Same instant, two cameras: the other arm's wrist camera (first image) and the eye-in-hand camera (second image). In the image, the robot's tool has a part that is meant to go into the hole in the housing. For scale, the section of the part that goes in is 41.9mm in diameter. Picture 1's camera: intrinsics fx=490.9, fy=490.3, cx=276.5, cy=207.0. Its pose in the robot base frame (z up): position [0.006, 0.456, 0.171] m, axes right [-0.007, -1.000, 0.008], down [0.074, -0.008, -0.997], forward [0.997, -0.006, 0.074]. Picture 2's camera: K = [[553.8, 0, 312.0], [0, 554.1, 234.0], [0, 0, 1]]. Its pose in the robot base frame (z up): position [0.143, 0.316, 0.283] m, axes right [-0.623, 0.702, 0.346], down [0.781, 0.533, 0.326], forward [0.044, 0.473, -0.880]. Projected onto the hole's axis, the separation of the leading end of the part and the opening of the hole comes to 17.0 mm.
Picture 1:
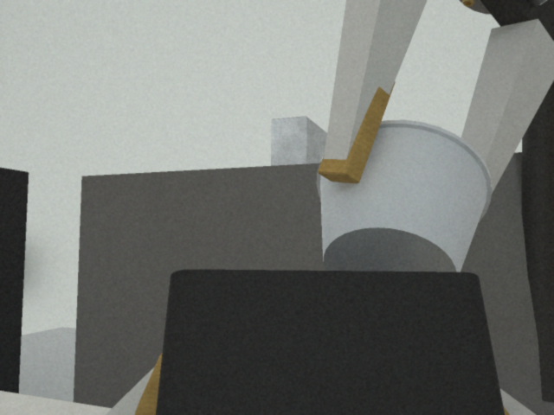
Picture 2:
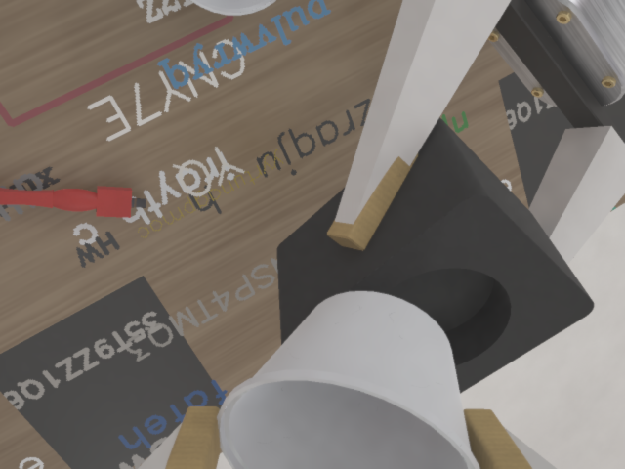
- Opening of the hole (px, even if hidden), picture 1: (317,316)
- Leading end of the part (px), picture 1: (387,271)
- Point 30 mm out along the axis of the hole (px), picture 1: (314,221)
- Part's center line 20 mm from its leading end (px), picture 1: (394,226)
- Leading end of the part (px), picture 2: (376,347)
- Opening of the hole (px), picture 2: (438,323)
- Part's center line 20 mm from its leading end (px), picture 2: (360,405)
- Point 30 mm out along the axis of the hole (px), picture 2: (466,402)
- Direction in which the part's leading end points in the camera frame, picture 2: [0.30, -0.57, 0.77]
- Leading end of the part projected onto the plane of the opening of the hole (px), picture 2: (366,305)
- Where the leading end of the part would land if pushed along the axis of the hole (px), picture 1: (392,324)
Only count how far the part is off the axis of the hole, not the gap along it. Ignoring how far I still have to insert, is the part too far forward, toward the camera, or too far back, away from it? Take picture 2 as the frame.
It's too far forward.
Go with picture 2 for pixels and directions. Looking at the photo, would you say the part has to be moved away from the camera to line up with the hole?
Yes
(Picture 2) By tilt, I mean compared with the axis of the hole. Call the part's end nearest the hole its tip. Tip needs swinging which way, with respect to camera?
Toward the camera.
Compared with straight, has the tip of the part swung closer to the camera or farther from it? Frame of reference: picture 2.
farther
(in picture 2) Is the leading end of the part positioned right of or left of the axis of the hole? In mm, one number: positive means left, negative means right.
20
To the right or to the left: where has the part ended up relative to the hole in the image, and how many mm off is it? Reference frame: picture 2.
To the left, 20 mm
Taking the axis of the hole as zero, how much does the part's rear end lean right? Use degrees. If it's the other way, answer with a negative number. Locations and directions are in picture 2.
-21
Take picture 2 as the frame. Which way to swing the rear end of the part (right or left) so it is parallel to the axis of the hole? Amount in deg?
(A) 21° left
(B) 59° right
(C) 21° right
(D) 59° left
C
